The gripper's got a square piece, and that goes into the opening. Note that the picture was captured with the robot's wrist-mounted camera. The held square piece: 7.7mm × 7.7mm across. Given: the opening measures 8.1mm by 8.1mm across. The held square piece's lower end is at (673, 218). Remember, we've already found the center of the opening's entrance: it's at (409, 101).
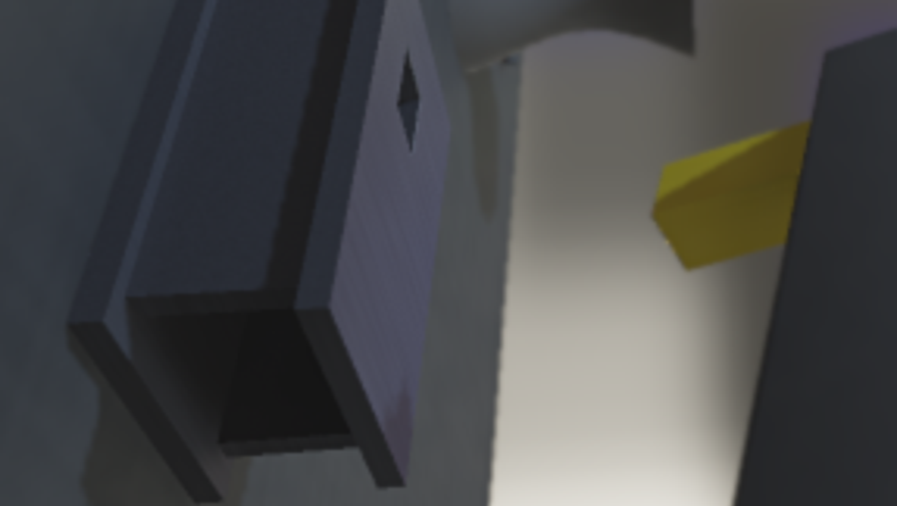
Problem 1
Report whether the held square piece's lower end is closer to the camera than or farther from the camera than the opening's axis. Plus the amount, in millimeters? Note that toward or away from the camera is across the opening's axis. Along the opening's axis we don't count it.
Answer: 11.5 mm closer
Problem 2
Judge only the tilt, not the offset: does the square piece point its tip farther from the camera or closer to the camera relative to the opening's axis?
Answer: farther
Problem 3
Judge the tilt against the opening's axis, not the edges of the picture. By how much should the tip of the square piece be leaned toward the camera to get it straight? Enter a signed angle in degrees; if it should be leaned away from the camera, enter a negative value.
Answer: 22°
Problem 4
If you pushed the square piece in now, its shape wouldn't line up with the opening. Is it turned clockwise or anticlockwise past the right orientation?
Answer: It's turned clockwise past it.
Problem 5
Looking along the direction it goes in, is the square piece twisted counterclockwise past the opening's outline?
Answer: No.
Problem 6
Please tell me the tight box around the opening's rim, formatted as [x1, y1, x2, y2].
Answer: [397, 47, 421, 156]
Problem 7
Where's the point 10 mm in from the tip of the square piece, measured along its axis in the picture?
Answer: (765, 190)
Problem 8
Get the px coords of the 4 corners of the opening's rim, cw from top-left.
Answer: (407, 47), (421, 99), (412, 156), (397, 104)
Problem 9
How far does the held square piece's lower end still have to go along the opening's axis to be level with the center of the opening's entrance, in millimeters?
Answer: 26.8 mm
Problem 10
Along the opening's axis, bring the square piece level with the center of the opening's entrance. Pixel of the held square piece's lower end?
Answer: (387, 233)
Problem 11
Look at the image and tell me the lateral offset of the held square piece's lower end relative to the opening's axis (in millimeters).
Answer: 17.4
